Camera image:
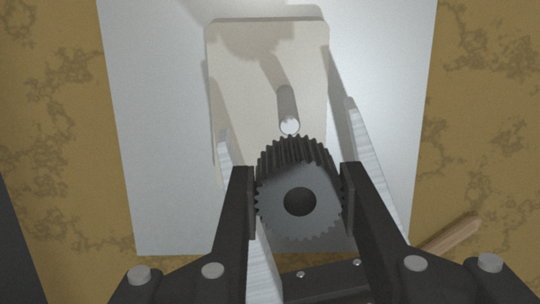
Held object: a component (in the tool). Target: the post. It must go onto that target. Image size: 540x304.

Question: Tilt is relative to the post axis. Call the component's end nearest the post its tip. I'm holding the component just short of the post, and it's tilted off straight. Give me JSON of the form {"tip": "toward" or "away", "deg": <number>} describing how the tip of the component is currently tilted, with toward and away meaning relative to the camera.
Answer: {"tip": "away", "deg": 2}
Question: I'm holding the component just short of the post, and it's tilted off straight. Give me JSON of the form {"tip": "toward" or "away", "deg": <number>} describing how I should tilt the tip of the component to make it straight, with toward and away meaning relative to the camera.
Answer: {"tip": "toward", "deg": 2}
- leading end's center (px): x=294, y=170
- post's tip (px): x=289, y=126
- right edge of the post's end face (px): x=298, y=124
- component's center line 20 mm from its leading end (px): x=299, y=196
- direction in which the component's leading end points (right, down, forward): [-0.01, -0.36, 0.93]
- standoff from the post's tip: 43 mm
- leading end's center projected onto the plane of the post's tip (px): x=289, y=127
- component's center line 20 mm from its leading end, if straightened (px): x=298, y=199
